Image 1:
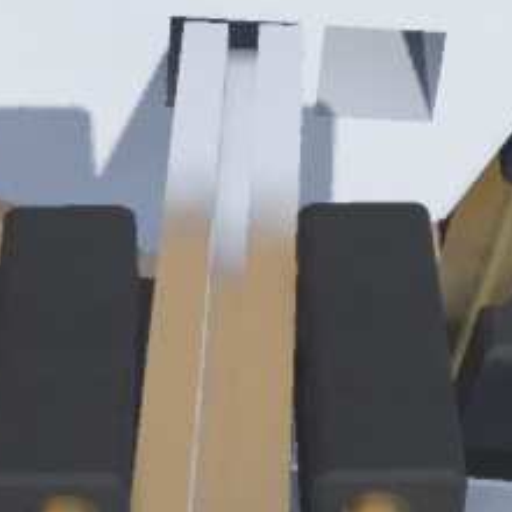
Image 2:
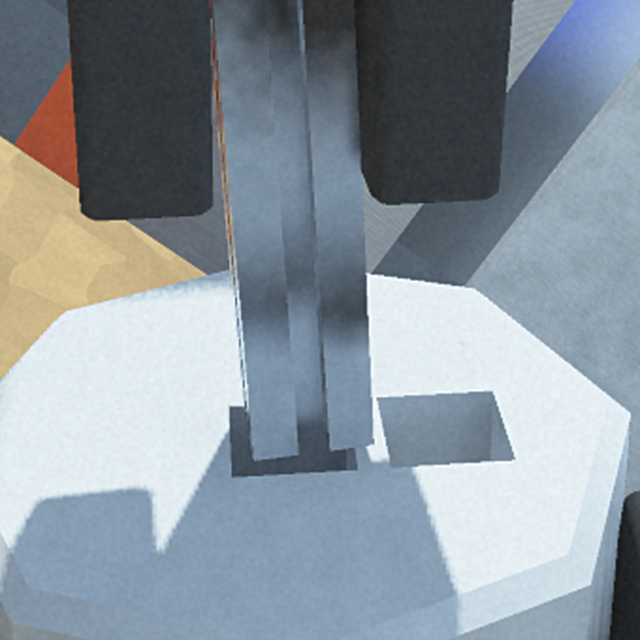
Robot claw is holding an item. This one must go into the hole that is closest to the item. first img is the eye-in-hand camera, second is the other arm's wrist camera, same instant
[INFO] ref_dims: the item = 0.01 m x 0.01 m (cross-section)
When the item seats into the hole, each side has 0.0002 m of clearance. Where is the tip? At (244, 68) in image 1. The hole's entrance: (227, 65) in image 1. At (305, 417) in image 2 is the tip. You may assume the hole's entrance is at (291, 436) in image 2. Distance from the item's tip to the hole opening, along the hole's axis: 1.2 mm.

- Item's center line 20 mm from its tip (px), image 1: (231, 244)
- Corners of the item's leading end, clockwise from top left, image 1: (184, 21), (303, 25), (301, 113), (186, 109)
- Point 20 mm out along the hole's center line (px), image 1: (223, 237)
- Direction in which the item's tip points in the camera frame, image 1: [0.07, -0.57, 0.82]
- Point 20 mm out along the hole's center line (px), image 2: (284, 227)
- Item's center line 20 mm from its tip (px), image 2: (291, 209)
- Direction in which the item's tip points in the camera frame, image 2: [0.07, 0.89, 0.45]
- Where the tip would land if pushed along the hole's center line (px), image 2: (306, 429)
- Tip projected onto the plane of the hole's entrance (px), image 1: (244, 59)
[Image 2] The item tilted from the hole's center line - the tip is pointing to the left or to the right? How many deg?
2° right
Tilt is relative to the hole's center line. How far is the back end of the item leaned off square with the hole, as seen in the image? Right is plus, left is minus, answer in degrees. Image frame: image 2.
-2°
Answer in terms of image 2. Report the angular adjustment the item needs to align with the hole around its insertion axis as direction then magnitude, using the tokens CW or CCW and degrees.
CW 4
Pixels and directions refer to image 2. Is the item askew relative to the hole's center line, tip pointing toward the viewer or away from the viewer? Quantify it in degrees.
1° away
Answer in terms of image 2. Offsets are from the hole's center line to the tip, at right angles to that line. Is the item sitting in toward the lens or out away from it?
out
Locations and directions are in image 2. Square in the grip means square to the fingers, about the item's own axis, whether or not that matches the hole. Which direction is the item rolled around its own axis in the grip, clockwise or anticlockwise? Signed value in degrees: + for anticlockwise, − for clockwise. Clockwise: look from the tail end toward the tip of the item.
0
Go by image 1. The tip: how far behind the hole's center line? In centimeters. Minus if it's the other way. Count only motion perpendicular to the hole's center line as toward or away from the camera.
-0.08
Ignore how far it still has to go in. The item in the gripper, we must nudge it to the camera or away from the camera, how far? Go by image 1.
Away from the camera, 0.8 mm.
